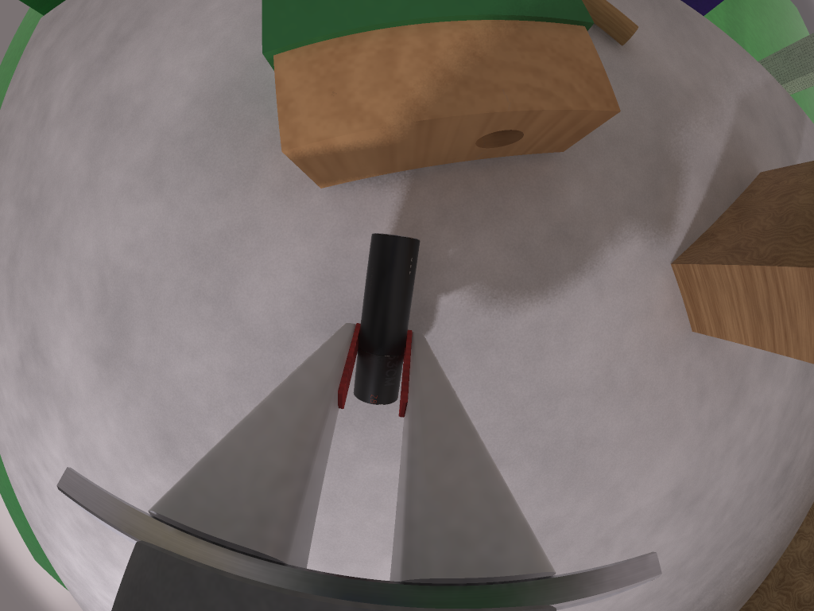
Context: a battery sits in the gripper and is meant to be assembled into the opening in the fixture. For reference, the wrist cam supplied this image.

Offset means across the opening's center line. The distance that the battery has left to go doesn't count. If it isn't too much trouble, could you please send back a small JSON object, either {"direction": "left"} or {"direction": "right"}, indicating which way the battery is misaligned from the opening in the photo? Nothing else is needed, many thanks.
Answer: {"direction": "left"}

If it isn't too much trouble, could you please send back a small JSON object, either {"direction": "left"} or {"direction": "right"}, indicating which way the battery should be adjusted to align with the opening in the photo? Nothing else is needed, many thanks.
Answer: {"direction": "right"}

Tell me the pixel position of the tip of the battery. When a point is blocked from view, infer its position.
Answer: (396, 236)

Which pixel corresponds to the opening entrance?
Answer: (499, 139)

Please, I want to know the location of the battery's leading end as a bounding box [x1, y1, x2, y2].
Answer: [371, 232, 420, 239]

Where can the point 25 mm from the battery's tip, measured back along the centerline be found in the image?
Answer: (385, 319)

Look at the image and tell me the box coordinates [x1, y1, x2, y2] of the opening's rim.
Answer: [475, 129, 523, 148]

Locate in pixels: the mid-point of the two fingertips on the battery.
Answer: (383, 334)

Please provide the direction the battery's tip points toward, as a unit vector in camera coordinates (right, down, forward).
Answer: [0.13, -0.98, -0.14]

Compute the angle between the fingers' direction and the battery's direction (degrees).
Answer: 65

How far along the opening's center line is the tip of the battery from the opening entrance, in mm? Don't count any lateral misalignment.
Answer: 24 mm

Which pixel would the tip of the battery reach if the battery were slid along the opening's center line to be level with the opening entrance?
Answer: (380, 158)

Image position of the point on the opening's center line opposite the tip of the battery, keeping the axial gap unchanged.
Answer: (517, 215)
